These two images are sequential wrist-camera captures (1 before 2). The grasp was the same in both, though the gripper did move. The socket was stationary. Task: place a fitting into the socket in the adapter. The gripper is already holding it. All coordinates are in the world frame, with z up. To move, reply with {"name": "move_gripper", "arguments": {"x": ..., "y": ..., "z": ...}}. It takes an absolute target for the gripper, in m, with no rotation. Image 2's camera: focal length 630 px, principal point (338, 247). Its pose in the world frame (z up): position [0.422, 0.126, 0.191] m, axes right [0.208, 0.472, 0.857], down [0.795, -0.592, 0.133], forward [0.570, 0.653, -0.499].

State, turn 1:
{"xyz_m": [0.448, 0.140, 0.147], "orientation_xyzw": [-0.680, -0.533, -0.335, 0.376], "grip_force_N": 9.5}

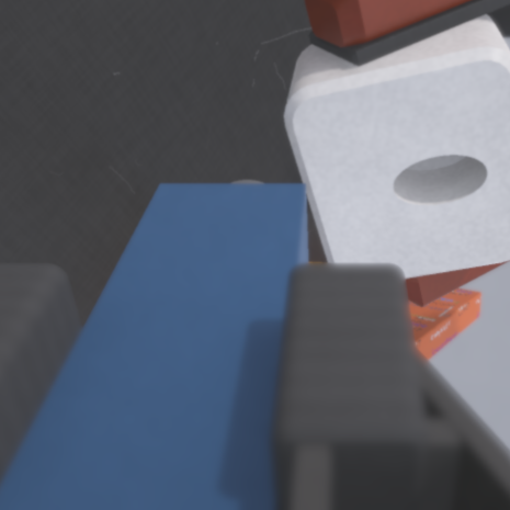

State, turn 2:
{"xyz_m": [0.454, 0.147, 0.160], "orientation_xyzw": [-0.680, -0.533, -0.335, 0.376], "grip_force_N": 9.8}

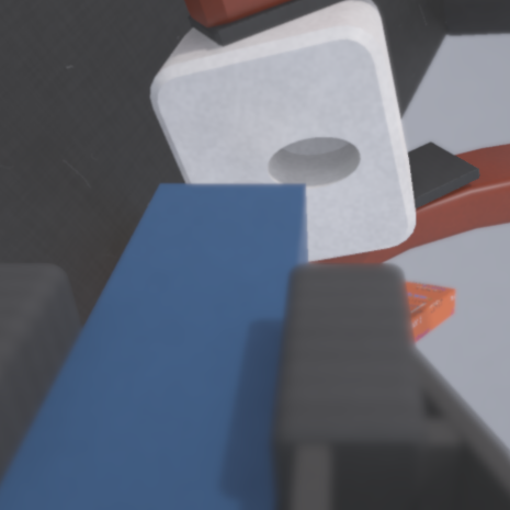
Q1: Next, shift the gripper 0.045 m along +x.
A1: {"name": "move_gripper", "arguments": {"x": 0.499, "y": 0.147, "z": 0.160}}
